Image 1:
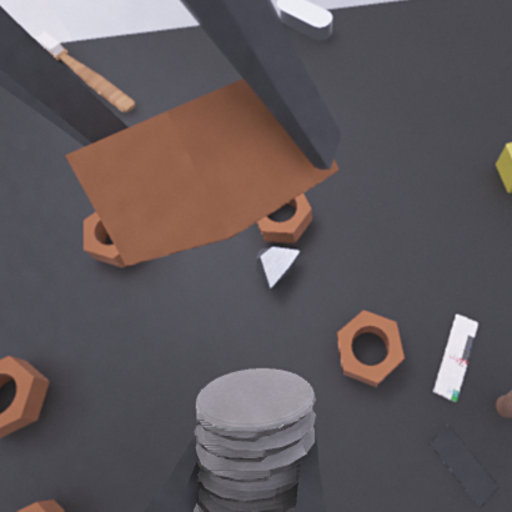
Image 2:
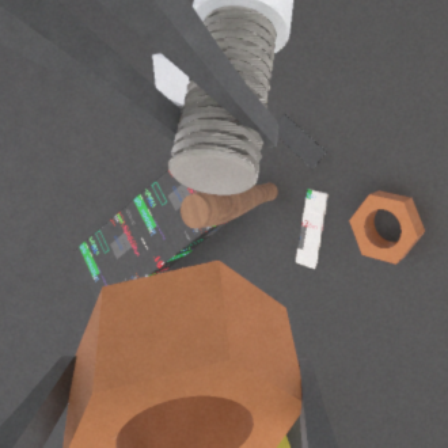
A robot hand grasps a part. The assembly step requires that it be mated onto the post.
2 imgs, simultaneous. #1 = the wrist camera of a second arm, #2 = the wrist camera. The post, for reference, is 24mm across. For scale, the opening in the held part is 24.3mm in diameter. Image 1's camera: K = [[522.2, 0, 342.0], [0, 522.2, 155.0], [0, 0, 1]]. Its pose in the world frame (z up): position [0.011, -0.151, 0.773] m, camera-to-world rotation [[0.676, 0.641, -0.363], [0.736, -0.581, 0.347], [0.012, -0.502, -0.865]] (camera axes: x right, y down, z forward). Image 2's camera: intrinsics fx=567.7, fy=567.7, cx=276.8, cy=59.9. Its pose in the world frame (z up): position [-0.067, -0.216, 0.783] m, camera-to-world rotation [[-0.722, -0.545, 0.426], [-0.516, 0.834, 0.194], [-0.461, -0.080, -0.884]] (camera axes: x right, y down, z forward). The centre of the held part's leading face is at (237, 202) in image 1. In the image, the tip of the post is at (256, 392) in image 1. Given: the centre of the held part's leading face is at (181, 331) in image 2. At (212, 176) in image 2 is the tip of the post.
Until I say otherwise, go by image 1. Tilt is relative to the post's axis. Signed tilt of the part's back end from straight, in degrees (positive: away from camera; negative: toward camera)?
-6°
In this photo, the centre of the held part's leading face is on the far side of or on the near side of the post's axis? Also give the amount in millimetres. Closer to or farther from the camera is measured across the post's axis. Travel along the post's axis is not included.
Near side, 4.0 mm
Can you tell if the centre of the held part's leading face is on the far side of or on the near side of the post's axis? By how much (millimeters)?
Near side, 4.0 mm
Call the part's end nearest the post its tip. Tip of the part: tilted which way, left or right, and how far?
25° to the right
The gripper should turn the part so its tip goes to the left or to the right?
So the tip goes to the left.
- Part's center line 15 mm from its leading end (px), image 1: (202, 129)
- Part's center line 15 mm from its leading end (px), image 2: (184, 404)
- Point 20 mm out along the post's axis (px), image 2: (198, 252)
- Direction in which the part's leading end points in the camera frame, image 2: [-0.18, -0.51, 0.84]
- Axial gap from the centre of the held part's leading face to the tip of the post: 38.5 mm
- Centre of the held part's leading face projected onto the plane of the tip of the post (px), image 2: (212, 166)
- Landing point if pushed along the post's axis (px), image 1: (236, 404)
